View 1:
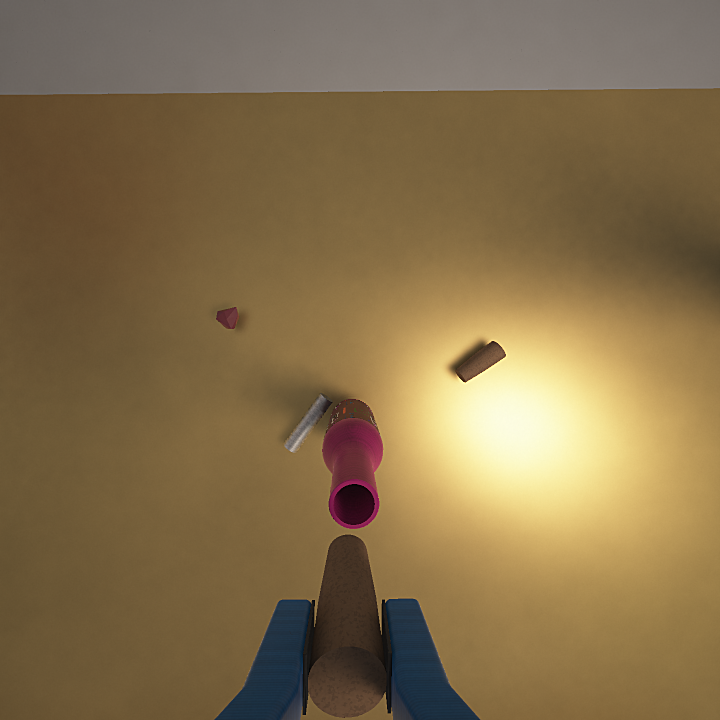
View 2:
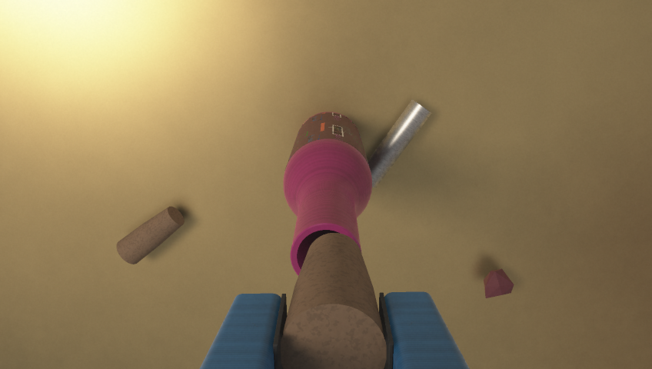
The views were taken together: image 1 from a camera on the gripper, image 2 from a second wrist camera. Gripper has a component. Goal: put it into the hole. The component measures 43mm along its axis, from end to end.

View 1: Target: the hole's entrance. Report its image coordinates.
(354, 504)

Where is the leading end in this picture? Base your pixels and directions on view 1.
(347, 552)

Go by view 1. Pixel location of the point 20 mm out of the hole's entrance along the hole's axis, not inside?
(354, 530)

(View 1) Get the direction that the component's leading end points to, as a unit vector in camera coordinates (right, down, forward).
[-0.04, -0.10, 0.99]

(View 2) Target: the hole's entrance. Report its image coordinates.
(326, 256)

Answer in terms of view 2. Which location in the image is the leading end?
(334, 258)

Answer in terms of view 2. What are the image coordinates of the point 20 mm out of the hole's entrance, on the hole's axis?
(325, 289)

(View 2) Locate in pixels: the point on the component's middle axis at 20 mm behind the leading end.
(333, 293)

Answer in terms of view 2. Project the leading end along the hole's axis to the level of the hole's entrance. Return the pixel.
(333, 230)

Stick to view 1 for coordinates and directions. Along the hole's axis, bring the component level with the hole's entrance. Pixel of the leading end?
(347, 524)

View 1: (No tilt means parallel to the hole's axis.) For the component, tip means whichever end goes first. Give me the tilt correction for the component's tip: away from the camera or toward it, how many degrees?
Away from the camera, 3.9°

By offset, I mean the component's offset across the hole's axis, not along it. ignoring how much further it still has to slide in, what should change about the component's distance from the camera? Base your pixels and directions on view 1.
make it closer

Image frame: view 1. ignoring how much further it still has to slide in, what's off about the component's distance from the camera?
it's too far

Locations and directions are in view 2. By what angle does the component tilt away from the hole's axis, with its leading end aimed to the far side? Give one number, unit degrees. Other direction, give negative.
3.9

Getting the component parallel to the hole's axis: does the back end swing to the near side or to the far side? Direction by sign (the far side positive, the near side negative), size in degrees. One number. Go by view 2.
3.9
